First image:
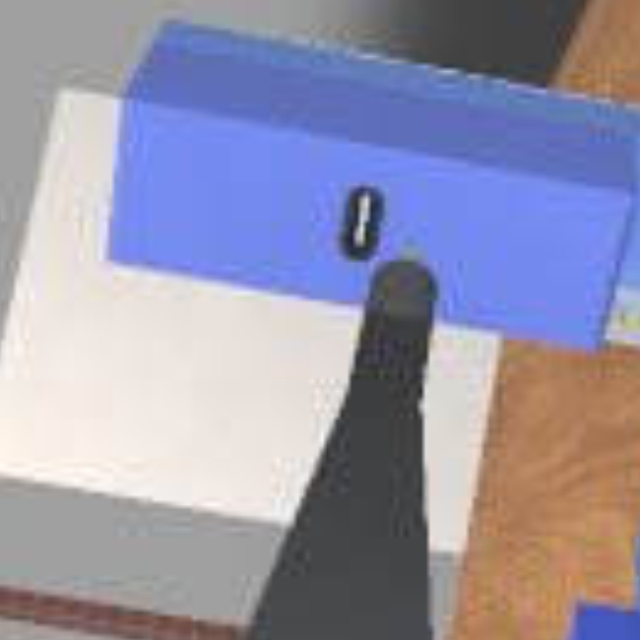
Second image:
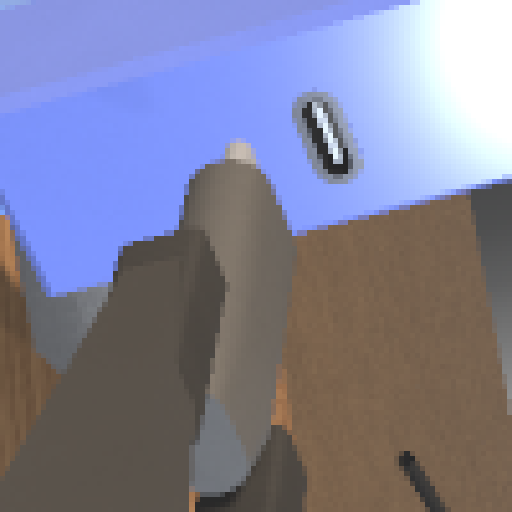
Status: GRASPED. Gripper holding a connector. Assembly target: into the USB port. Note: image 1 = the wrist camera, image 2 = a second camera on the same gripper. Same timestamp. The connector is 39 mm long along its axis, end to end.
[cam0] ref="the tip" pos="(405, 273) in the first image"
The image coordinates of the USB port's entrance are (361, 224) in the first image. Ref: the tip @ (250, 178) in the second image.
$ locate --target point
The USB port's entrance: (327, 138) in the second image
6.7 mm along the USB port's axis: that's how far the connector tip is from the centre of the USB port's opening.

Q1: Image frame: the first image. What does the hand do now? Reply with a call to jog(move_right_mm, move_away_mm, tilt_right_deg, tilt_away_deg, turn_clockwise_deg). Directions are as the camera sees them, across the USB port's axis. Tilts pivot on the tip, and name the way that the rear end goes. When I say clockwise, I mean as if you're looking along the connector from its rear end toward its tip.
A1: jog(-6.4, -1.8, 0, -2, -1)
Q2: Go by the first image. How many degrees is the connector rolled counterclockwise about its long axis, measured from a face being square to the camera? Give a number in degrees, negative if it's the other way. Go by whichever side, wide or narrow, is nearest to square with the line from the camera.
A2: -0.9
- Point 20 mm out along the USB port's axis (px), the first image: (342, 306)
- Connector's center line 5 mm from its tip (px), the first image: (401, 295)
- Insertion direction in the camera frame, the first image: [0.02, -0.46, 0.89]
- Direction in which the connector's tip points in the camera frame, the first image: [0.03, -0.49, 0.87]
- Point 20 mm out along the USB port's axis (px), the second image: (314, 264)
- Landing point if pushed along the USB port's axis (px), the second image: (256, 138)
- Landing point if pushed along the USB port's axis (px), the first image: (410, 247)
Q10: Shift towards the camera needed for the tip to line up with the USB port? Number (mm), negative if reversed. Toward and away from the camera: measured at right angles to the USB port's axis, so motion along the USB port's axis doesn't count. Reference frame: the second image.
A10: +1.0
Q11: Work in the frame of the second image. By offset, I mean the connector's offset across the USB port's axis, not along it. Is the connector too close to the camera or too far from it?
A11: Too far
